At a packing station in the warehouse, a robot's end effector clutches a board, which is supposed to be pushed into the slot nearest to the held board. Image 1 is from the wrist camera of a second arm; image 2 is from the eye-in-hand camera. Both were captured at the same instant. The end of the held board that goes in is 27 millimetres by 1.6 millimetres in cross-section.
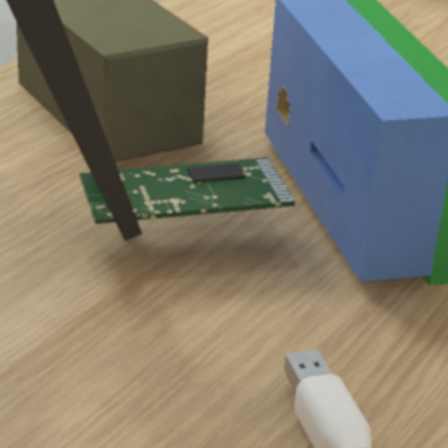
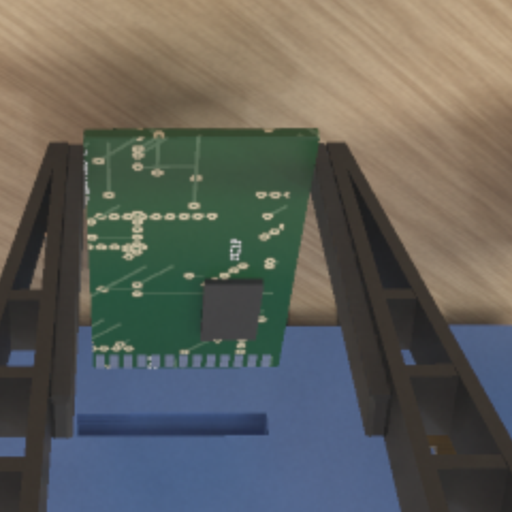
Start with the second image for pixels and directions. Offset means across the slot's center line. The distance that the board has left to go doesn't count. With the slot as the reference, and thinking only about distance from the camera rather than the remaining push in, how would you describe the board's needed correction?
Closer to the camera
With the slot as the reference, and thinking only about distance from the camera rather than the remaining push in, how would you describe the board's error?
Further from the camera than the target
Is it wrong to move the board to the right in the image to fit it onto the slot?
Yes
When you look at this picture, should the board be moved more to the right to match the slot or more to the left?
left
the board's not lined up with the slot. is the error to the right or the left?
to the right
